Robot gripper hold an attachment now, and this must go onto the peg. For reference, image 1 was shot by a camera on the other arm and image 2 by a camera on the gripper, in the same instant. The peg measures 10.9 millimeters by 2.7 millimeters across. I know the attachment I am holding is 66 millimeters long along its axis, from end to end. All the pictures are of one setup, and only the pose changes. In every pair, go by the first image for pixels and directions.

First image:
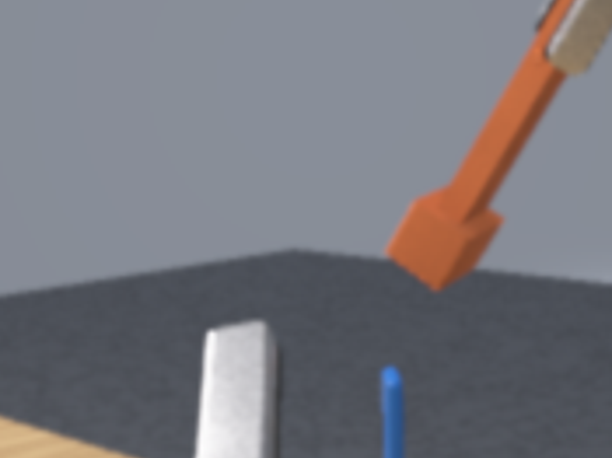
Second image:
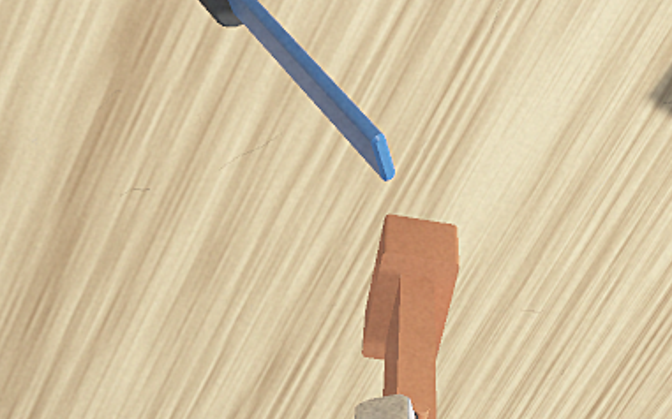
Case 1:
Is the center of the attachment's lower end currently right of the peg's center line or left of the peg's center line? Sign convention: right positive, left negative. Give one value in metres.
0.0070
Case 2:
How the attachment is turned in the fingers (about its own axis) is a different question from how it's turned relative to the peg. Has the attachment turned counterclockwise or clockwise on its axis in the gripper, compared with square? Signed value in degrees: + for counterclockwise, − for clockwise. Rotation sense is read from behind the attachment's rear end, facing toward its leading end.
-24
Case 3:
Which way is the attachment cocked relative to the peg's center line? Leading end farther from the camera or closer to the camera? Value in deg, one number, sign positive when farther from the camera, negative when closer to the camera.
17
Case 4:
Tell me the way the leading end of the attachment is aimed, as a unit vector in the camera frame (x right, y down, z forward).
[-0.45, 0.85, 0.29]

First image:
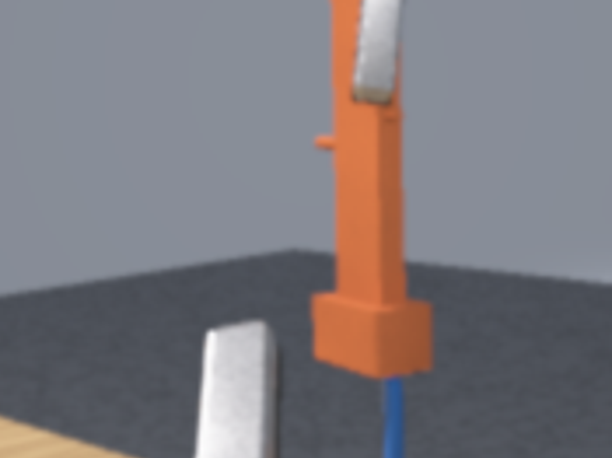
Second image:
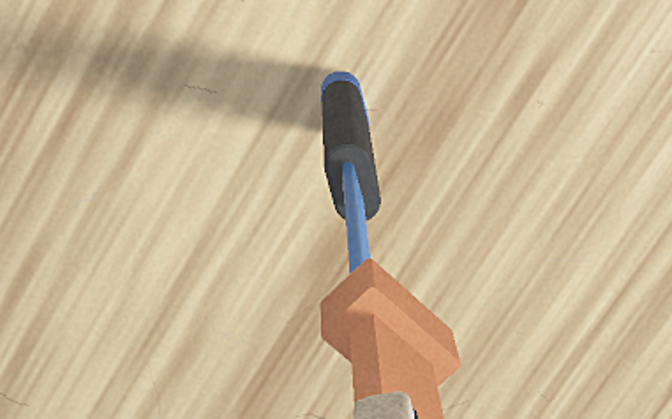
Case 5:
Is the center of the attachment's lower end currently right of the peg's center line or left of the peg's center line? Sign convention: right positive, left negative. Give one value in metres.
-0.0034
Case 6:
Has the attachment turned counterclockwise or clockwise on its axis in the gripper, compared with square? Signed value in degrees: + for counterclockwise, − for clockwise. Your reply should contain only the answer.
30
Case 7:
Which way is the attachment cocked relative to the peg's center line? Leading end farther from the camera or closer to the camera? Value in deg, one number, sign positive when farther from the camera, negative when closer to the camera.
0
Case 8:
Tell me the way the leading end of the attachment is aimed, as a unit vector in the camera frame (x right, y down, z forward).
[0.02, 1.00, 0.00]

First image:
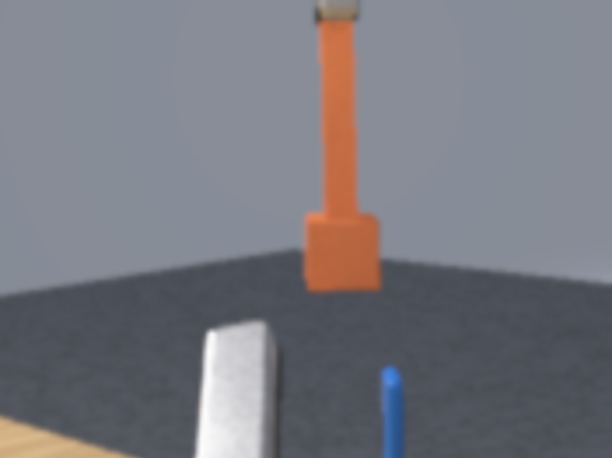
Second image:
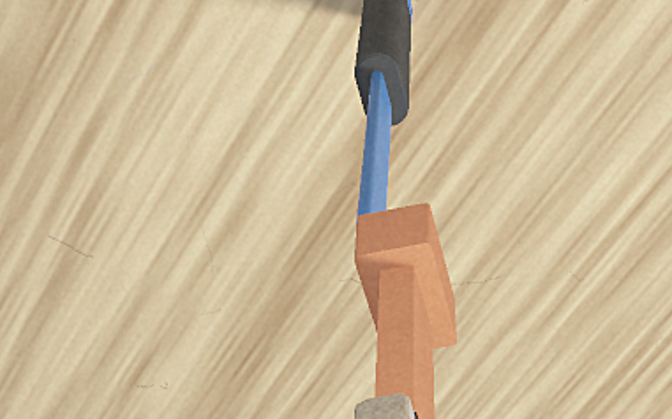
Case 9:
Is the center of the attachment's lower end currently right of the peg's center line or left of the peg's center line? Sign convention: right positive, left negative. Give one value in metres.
-0.0081
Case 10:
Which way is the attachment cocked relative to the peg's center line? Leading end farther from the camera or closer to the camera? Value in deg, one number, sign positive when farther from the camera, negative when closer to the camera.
-2
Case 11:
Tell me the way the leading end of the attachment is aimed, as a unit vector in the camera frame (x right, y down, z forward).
[0.02, 1.00, -0.04]
